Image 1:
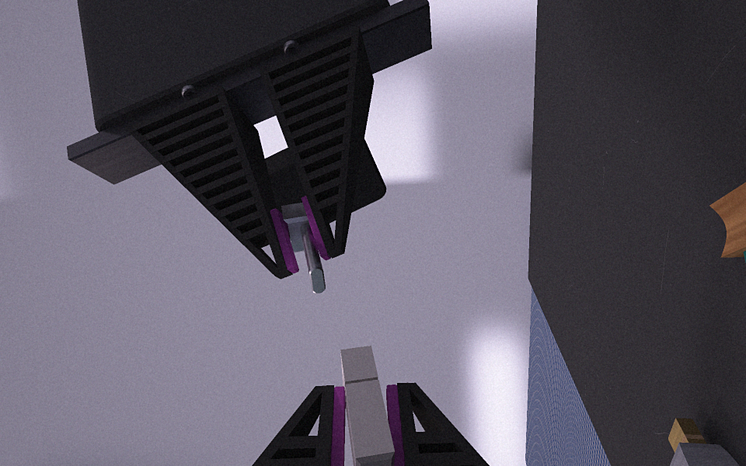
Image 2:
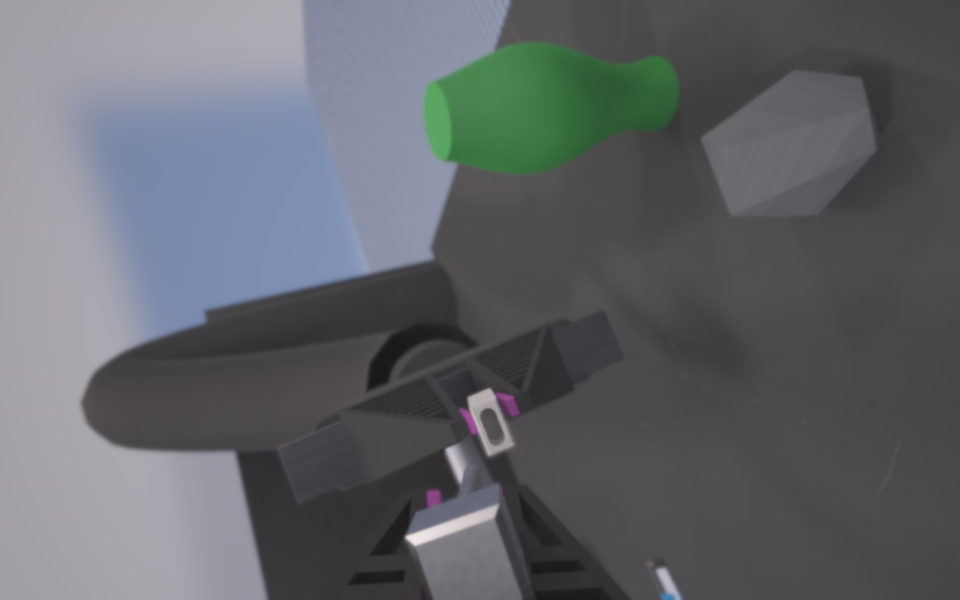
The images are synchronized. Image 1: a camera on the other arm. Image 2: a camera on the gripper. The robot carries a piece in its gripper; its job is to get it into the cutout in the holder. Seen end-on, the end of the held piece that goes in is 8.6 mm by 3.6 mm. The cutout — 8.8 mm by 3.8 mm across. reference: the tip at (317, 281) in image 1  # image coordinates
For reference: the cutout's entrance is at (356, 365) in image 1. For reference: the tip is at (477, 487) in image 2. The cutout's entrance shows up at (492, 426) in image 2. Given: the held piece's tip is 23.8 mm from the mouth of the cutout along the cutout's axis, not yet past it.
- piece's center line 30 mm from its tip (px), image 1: (304, 222)
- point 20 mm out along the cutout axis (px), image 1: (345, 303)
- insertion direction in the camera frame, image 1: [0.17, 0.52, -0.84]
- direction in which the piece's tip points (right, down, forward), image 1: [0.24, 0.52, -0.82]
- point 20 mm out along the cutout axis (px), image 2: (499, 444)
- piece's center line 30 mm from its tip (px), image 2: (469, 562)
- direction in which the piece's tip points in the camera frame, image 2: [0.03, 0.04, 1.00]
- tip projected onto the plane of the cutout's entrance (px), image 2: (474, 458)
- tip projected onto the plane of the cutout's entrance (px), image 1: (324, 353)
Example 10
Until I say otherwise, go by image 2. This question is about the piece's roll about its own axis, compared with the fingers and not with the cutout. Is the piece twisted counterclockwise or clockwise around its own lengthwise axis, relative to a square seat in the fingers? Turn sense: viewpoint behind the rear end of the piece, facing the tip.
counterclockwise
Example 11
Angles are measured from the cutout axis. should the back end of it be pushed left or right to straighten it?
right
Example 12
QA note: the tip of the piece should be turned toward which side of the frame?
Left
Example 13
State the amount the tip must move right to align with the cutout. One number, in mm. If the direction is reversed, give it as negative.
4
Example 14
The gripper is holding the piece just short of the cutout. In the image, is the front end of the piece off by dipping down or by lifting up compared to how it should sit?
up
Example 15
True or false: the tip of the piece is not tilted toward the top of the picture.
False
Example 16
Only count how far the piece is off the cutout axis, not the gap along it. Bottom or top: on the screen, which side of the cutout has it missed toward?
bottom
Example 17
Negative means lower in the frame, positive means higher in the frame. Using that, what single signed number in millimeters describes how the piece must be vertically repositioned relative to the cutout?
+7 mm
